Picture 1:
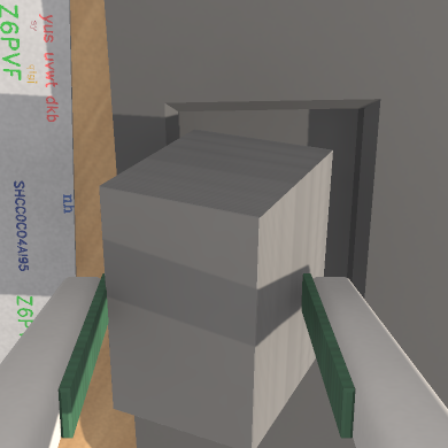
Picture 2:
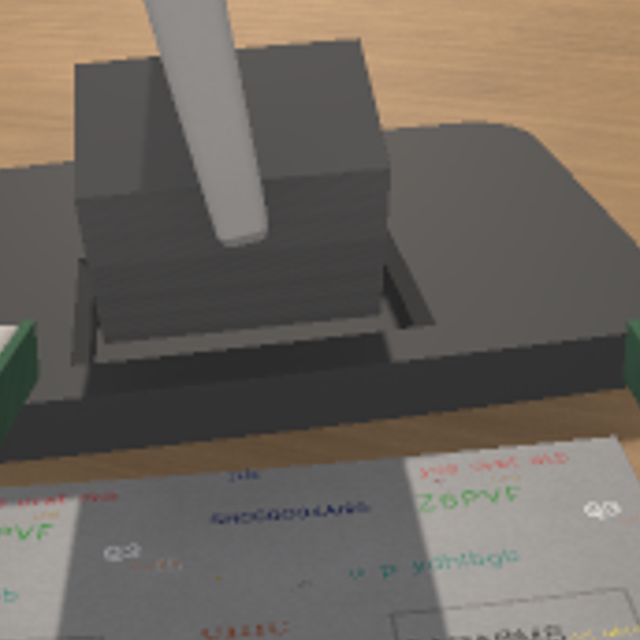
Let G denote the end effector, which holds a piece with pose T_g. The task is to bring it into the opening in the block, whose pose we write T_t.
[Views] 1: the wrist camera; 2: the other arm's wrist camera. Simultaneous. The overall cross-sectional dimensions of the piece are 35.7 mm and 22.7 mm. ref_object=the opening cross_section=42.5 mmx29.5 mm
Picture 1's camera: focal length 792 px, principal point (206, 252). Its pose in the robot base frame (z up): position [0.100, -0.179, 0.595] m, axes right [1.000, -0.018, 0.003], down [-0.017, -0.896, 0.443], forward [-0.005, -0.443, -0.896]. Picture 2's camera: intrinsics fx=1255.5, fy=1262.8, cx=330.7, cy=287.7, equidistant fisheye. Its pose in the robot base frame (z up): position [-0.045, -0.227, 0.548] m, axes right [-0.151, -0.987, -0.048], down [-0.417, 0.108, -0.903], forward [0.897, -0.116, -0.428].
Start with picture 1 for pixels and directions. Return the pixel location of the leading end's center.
(258, 244)
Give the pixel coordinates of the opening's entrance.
(269, 236)
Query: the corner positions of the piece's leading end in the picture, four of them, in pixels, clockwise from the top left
(195, 128), (333, 149), (318, 354), (196, 323)
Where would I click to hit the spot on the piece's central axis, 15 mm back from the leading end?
(218, 284)
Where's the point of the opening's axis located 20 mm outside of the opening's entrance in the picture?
(280, 295)
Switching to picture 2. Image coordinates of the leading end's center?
(234, 262)
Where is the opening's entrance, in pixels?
(243, 289)
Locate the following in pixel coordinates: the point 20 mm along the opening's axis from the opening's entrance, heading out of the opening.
(231, 150)
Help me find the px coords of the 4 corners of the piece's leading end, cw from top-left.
(99, 212), (353, 187), (380, 316), (104, 344)
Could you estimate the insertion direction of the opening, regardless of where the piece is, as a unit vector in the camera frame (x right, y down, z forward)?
[0.05, 0.90, 0.43]
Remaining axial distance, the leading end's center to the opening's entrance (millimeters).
5 mm
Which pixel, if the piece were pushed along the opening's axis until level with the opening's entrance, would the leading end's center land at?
(237, 297)
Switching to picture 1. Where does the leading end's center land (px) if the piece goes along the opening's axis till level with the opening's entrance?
(256, 231)
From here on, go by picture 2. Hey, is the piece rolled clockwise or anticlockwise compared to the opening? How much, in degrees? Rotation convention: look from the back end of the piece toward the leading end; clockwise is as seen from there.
1° clockwise
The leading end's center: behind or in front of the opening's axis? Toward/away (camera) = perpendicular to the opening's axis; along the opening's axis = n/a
in front
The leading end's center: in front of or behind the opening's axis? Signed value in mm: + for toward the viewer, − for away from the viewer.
2
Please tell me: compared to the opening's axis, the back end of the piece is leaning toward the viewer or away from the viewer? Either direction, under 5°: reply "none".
toward
